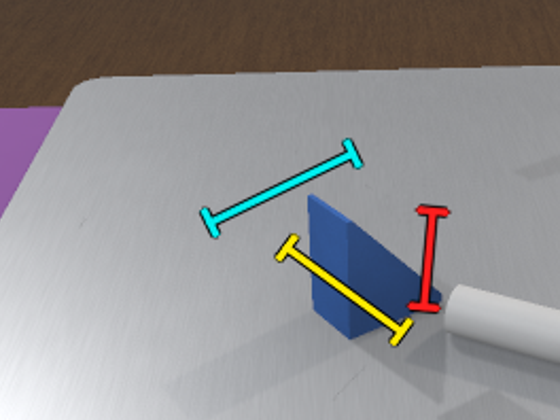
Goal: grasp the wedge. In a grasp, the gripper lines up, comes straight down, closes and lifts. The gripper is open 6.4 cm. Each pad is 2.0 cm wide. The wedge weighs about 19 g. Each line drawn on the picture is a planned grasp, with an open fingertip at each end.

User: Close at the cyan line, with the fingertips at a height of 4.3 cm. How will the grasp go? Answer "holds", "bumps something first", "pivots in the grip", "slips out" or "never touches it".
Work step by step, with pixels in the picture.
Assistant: Open fingertips: [210, 222] and [352, 153]
Way in: clear.
Between the pads: nothing. They close 0.1 cm to the side of it.
Answer: never touches it
